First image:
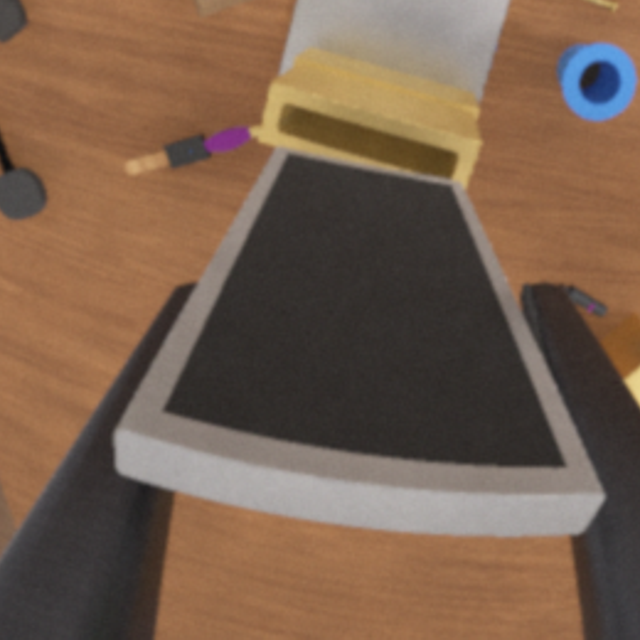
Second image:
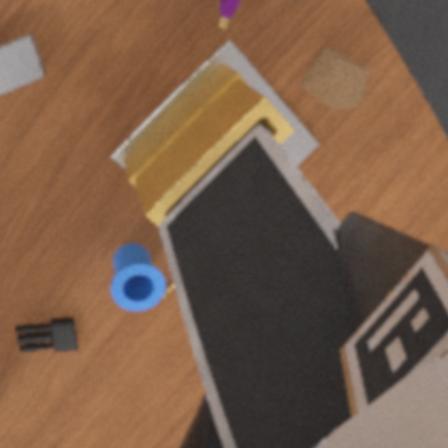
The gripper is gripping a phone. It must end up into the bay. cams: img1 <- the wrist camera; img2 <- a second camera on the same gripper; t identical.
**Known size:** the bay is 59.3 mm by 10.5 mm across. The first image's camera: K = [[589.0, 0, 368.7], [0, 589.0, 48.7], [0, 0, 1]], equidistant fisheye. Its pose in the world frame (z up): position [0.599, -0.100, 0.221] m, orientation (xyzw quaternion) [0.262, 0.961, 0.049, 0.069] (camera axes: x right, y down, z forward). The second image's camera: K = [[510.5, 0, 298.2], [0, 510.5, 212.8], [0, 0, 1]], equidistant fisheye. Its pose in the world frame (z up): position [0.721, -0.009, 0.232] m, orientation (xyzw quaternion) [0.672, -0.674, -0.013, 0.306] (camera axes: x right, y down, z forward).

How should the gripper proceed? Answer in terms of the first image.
Swing the phone's tail end 5° left and 4° away from the camera, pivoting on its tip. Turn it 3° clockwise, as seen from its tail end. Shift the phone 3.6 mm left and 5.9 mm towards the camera. Then push it straight in.

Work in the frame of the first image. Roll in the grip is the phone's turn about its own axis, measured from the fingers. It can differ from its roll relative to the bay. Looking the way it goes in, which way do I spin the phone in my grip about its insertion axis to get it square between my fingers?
Counterclockwise

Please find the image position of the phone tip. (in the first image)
(367, 177)

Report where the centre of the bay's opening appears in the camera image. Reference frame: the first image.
(367, 142)

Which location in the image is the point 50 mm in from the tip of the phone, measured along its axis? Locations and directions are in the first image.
(366, 247)

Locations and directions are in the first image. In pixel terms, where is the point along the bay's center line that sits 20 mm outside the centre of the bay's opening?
(359, 162)

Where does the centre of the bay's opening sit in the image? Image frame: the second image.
(220, 172)

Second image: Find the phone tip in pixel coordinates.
(213, 181)

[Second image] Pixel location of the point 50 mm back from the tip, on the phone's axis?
(250, 258)

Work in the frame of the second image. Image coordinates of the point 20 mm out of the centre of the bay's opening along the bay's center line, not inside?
(234, 191)

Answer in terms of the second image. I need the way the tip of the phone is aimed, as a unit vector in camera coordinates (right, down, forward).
[-0.36, -0.52, 0.77]

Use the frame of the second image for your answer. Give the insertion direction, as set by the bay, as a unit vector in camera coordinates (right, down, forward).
[-0.39, -0.43, 0.81]

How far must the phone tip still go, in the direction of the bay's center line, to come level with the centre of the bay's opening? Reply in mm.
13.6 mm

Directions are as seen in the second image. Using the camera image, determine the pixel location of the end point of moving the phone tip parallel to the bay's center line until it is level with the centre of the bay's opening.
(205, 168)

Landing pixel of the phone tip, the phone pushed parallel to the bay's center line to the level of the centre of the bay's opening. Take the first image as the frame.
(372, 163)

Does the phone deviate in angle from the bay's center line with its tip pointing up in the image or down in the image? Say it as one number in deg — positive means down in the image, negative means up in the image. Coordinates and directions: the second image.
-6

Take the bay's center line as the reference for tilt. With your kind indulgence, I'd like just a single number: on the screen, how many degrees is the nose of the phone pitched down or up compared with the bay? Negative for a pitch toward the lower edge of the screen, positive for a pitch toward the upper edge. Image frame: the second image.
+6°

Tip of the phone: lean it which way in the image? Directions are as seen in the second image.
Left
